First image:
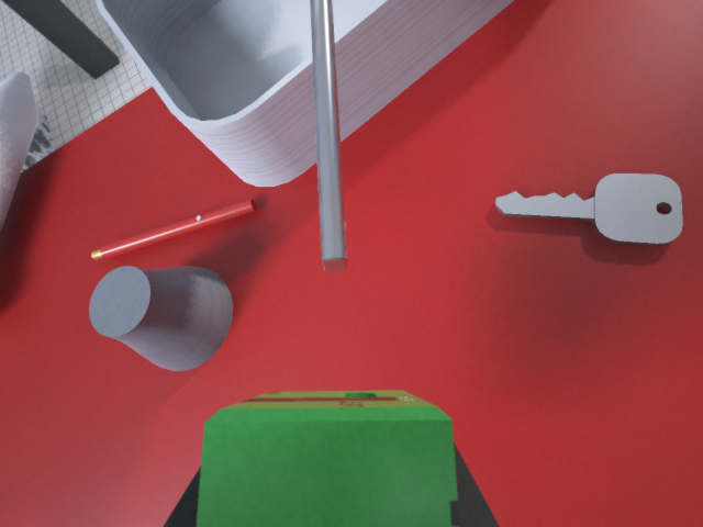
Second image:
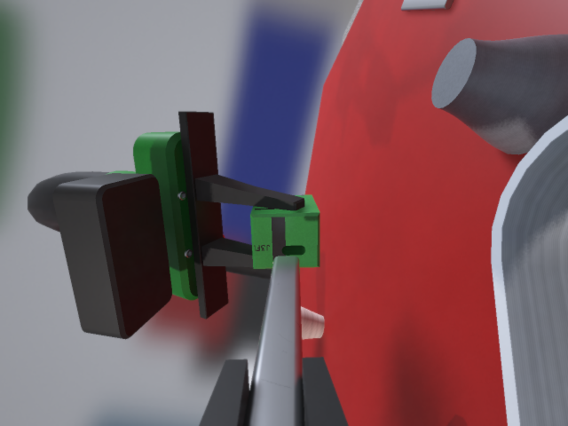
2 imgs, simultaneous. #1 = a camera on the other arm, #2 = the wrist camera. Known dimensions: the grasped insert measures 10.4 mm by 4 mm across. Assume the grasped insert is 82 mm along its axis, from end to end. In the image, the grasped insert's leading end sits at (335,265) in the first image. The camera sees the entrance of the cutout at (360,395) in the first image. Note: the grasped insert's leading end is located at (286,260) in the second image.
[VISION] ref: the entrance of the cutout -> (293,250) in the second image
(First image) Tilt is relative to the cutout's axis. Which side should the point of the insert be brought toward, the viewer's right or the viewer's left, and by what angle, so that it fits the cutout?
The viewer's left, 3°
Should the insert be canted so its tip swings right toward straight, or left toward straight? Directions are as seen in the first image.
Left
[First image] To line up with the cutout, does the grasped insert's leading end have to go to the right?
yes
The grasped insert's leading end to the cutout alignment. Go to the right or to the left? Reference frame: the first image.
right
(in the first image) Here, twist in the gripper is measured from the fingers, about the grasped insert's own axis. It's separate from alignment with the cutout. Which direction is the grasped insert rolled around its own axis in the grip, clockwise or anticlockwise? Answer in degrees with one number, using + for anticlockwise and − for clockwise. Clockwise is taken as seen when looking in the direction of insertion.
0
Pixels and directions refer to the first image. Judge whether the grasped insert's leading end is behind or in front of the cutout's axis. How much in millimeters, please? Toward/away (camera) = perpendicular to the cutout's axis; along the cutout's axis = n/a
in front, 4 mm
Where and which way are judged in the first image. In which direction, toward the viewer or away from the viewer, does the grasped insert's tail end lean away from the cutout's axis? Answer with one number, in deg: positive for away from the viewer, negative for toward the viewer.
-3
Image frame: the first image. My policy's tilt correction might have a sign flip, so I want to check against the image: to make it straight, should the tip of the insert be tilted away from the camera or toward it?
The tip should be tilted toward the camera.
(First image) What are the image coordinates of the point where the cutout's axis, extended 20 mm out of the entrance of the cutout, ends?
(358,273)
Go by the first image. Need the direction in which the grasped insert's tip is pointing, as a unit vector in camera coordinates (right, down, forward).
[0.06, 0.98, -0.20]
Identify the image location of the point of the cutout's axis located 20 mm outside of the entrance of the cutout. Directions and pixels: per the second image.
(295,268)
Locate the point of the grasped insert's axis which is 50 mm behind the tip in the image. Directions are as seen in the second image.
(281,333)
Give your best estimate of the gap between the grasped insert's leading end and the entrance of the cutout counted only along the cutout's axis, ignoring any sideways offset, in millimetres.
20 mm
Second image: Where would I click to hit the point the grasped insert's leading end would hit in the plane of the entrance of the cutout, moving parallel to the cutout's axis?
(285,242)
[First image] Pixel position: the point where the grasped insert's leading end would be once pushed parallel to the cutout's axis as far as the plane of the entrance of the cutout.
(334,397)
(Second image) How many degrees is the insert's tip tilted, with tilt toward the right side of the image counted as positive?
3°
